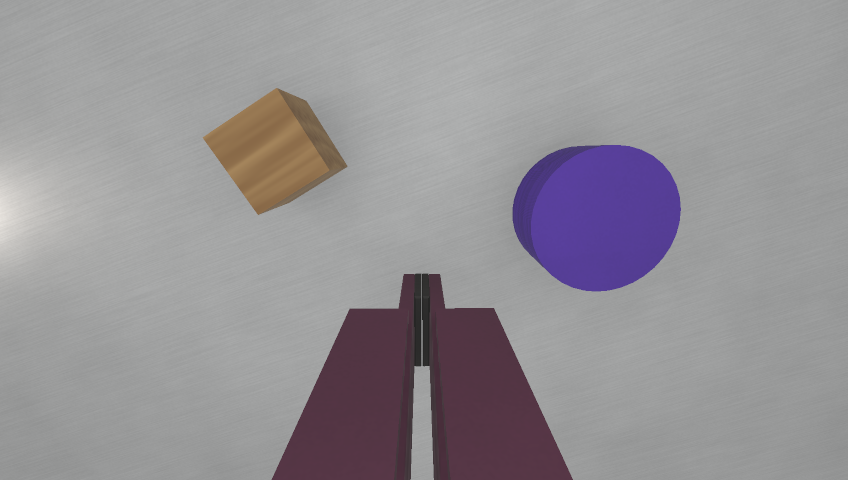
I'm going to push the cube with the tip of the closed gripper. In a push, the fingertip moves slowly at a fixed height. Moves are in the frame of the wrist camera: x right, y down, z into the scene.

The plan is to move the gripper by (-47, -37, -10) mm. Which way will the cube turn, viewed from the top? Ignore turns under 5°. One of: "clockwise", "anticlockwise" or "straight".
clockwise

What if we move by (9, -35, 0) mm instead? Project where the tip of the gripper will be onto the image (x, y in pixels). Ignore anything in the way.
(447, 200)
